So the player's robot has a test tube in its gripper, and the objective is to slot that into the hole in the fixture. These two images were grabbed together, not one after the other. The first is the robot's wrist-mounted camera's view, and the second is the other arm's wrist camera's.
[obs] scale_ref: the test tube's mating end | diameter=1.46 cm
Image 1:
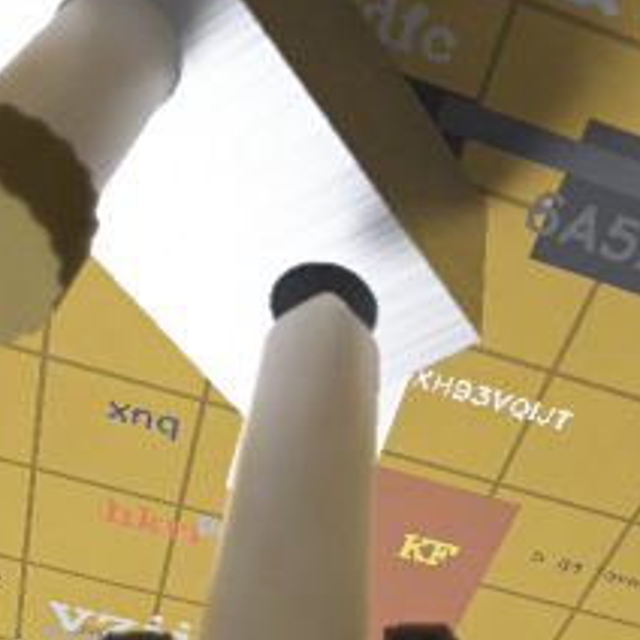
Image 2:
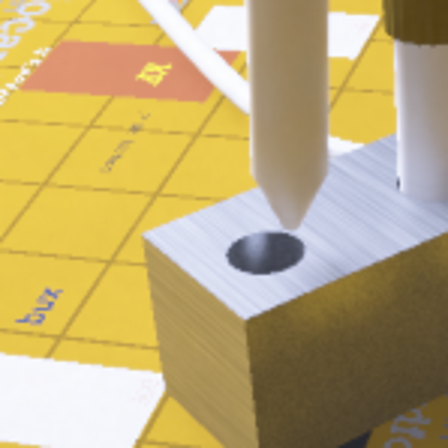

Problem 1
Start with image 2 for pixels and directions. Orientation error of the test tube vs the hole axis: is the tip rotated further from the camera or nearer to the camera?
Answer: further
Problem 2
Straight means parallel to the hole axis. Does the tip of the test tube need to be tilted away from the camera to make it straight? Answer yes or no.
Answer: no
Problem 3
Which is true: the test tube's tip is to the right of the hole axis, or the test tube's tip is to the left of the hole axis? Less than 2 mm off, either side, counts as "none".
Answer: right
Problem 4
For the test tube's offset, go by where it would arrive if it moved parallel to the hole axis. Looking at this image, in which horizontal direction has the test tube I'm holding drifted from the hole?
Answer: To the right.
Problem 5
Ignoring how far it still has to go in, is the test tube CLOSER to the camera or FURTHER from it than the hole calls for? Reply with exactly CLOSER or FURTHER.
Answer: CLOSER
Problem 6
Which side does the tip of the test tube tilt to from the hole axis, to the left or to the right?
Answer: left
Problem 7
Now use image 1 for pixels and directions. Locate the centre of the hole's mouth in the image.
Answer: [323, 309]
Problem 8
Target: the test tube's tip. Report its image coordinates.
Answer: [327, 304]
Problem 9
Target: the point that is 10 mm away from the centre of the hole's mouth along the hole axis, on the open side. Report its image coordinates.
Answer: [312, 350]
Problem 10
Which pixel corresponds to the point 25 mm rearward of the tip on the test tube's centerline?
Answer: [313, 416]
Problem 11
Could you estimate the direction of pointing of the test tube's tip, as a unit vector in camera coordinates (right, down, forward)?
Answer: [-0.05, -0.61, 0.79]
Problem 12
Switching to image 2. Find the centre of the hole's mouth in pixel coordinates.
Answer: [265, 252]
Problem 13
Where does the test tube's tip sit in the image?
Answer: [291, 225]
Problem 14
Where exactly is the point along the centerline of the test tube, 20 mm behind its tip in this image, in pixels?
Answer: [289, 138]
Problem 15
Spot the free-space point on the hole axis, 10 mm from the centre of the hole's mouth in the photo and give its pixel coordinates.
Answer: [261, 208]
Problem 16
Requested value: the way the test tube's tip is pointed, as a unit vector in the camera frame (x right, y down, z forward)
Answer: [-0.03, 0.75, 0.66]
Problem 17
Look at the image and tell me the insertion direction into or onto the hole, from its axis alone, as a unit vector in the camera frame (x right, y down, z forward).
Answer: [0.03, 0.80, 0.60]
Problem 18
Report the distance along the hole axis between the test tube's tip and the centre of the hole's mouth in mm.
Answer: 7.0 mm
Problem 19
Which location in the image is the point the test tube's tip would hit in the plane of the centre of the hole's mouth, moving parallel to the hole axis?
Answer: [293, 255]
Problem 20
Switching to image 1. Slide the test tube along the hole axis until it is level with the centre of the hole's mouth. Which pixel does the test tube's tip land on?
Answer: [335, 276]
